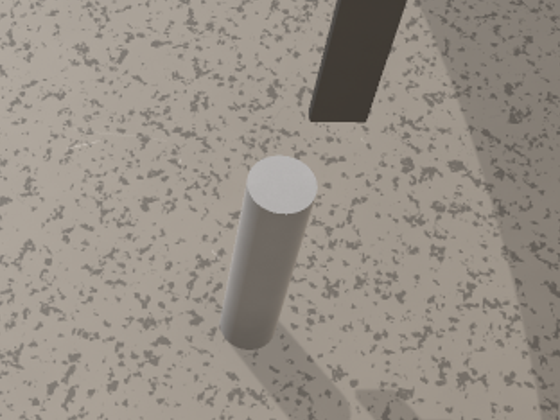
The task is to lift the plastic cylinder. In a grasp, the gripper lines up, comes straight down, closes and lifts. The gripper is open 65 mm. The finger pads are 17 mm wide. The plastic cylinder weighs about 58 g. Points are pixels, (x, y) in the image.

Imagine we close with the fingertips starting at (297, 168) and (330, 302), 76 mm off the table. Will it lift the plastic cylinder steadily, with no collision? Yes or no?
No
